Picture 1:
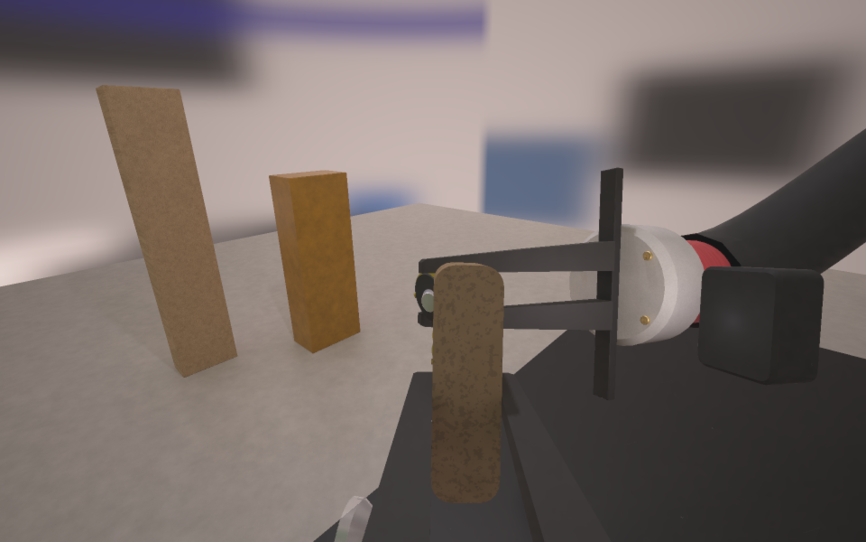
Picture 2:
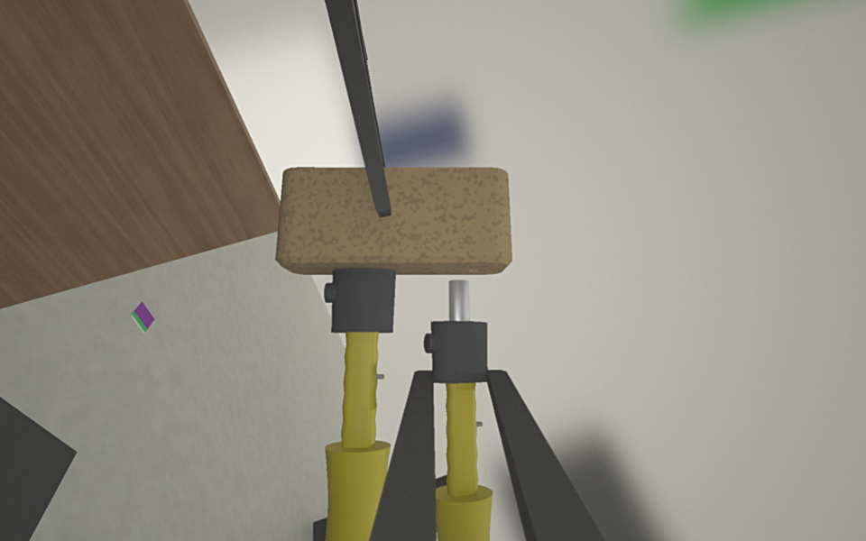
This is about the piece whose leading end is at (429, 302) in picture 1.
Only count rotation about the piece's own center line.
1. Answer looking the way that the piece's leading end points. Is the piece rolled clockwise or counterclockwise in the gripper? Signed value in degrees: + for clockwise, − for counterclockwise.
19
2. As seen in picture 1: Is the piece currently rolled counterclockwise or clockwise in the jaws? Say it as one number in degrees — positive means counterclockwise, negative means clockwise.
19
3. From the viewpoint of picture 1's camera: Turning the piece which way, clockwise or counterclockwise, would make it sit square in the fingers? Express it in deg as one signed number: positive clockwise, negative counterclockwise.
19
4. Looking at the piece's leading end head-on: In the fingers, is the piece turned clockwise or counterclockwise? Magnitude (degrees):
Counterclockwise, 19 degrees
